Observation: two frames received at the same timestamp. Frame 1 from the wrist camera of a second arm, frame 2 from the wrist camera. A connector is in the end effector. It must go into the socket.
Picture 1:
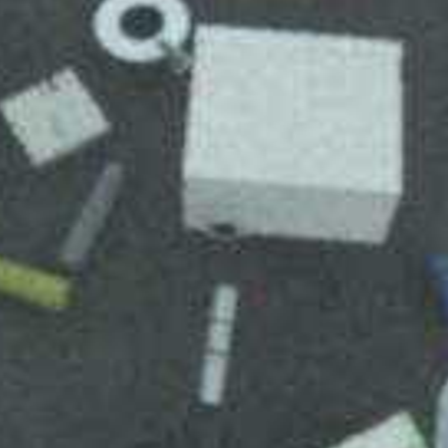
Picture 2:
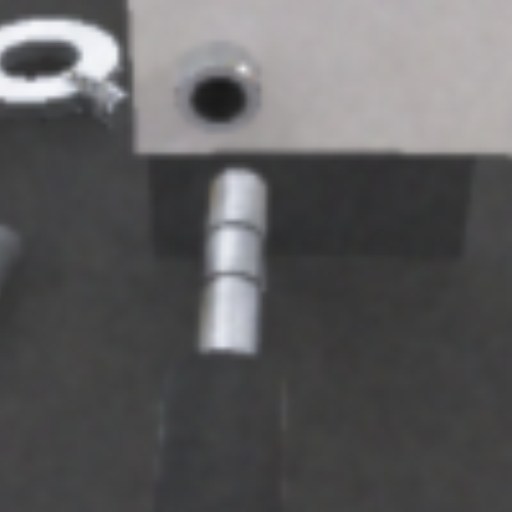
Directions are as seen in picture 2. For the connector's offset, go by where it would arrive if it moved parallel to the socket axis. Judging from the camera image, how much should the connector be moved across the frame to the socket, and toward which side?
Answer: 2 mm toward the left
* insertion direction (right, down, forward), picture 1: [0.09, -0.91, 0.41]
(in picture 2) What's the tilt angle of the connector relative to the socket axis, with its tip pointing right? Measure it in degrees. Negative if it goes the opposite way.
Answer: 4
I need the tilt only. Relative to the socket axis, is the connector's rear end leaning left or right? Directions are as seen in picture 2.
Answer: left
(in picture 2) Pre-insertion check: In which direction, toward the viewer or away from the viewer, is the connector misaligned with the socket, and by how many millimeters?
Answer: Away from the viewer, 3 mm
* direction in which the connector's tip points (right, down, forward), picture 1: [0.16, -0.94, 0.30]
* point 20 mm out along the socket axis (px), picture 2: (222, 196)
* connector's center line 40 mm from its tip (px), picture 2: (220, 469)
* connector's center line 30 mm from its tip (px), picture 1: (209, 407)
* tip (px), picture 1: (227, 287)
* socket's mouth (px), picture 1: (224, 229)
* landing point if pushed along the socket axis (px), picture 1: (231, 235)
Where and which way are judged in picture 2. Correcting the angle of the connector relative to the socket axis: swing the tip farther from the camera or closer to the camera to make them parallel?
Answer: farther
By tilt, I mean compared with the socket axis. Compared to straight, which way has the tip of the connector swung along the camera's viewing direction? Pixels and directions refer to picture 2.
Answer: Toward the camera
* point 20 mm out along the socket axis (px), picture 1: (218, 304)
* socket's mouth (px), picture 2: (218, 99)
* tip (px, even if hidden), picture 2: (239, 186)
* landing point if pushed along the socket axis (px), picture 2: (235, 117)
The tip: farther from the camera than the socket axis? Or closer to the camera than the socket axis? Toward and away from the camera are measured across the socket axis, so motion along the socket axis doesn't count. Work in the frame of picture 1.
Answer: farther
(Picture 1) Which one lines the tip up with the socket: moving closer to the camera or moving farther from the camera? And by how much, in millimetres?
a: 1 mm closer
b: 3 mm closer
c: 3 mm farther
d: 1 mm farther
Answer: b
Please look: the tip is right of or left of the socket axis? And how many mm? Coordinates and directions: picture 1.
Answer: right, 2 mm
